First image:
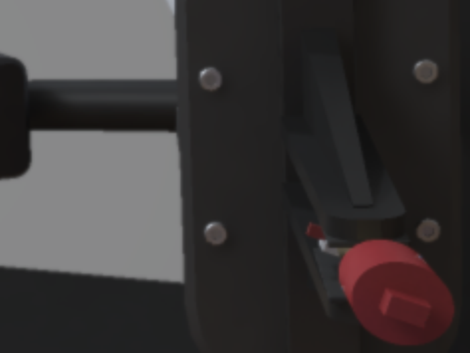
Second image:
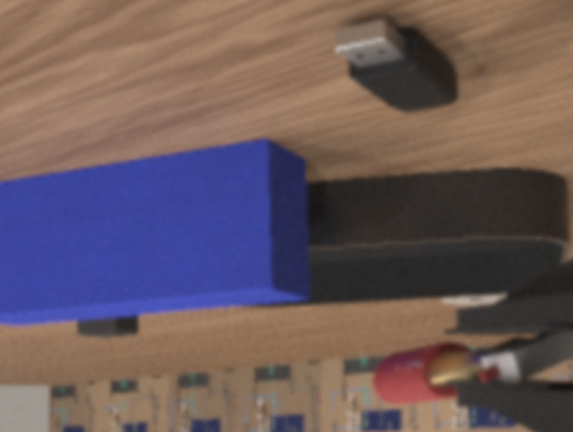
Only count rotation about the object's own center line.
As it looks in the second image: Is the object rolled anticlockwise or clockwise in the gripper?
Anticlockwise
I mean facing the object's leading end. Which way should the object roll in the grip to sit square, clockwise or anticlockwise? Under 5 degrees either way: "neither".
Anticlockwise
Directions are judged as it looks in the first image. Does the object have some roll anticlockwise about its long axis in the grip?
No
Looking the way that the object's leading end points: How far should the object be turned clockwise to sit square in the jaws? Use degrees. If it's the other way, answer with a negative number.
+20
